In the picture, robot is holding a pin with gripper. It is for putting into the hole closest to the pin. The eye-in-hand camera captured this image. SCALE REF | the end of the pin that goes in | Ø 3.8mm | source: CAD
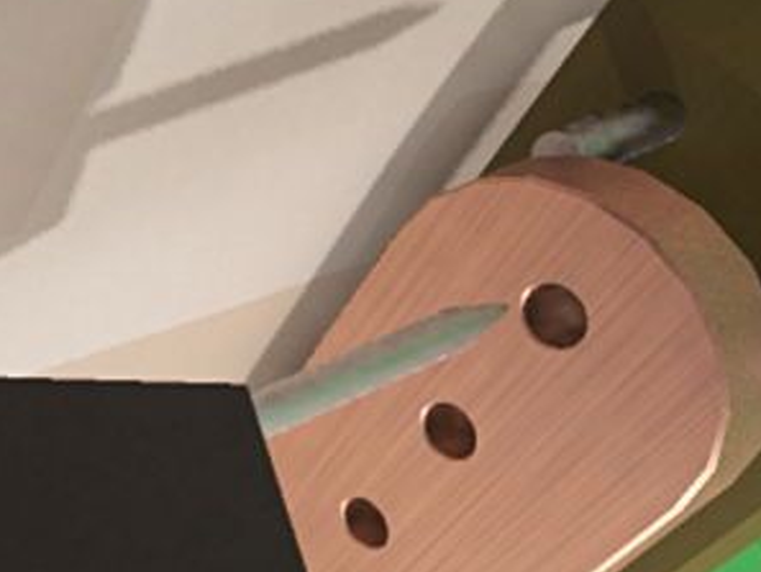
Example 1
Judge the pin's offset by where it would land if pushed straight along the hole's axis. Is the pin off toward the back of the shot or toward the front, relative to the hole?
Toward the front
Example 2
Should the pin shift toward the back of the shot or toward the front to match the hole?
Toward the back
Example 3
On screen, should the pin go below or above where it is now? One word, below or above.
below
